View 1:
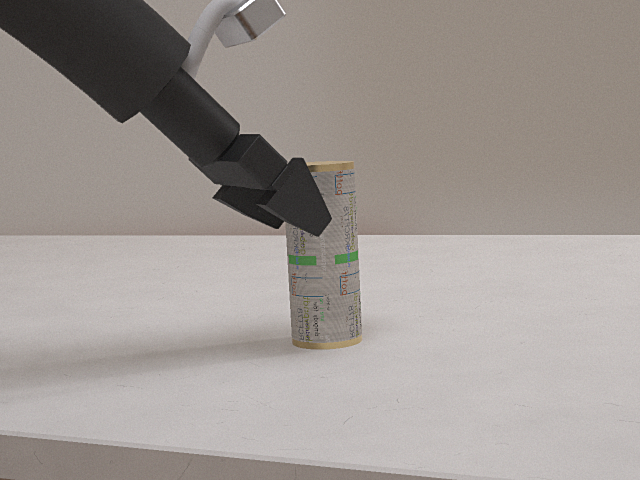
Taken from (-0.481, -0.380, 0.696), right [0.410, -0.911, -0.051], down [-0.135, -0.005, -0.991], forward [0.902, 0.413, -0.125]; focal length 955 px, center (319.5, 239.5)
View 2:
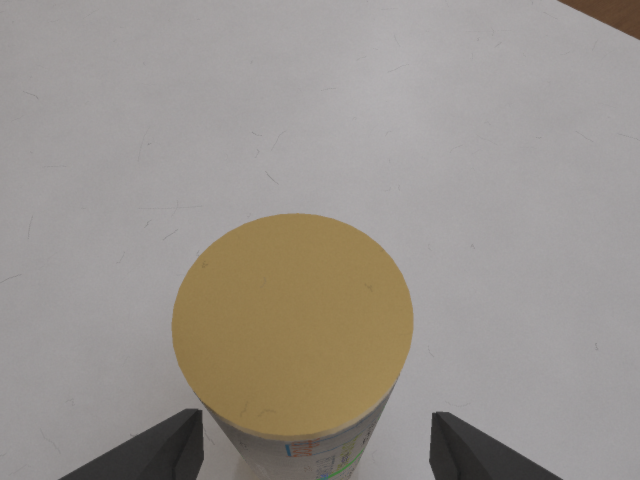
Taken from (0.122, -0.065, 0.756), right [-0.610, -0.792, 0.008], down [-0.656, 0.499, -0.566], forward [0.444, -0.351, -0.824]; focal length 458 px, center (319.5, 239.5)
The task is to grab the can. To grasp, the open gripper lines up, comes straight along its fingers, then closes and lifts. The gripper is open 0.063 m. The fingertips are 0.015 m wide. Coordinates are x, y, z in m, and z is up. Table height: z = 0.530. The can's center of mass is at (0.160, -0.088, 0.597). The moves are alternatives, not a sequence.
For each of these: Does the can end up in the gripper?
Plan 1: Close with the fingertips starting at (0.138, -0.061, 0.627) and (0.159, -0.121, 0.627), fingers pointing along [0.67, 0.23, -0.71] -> Yes
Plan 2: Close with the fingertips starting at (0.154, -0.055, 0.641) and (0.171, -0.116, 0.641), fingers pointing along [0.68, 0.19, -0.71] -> Yes
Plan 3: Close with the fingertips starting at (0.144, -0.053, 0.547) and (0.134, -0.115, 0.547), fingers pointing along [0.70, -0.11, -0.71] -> No
